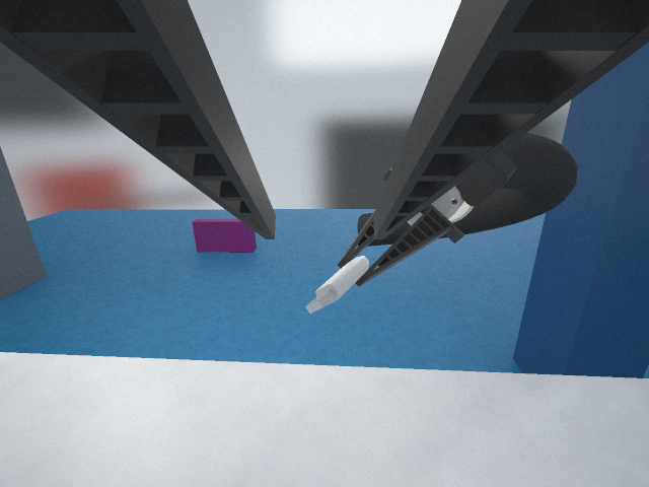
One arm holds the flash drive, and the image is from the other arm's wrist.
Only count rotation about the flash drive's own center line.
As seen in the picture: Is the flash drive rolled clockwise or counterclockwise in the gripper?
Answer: clockwise
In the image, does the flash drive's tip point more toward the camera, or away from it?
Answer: toward
